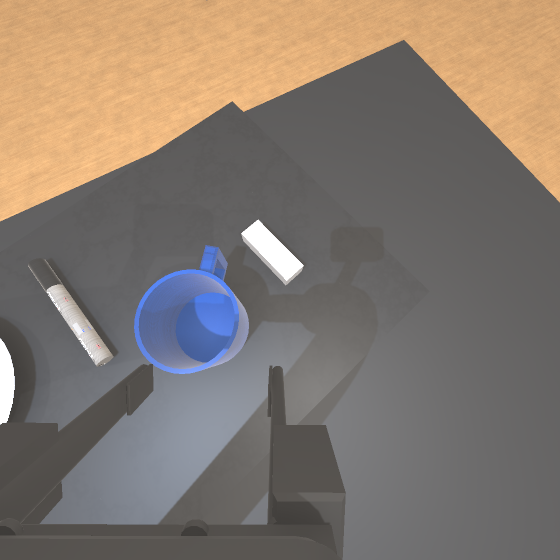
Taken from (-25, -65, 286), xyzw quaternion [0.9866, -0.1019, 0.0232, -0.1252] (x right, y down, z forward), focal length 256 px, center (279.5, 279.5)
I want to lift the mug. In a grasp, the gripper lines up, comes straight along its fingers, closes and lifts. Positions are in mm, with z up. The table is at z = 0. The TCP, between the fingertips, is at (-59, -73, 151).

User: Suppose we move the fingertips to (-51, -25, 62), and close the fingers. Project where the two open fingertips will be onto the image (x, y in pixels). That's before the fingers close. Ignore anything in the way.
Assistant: (204, 306) and (269, 307)

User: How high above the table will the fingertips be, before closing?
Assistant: 62 mm

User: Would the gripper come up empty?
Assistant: No
